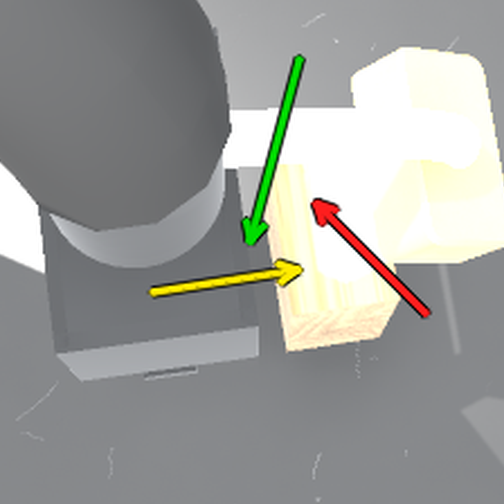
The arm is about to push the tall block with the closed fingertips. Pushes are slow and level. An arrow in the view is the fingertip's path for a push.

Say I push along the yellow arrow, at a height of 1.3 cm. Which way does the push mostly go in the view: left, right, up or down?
right

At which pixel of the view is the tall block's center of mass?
(326, 250)

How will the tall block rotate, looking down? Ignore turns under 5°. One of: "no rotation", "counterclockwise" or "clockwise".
no rotation
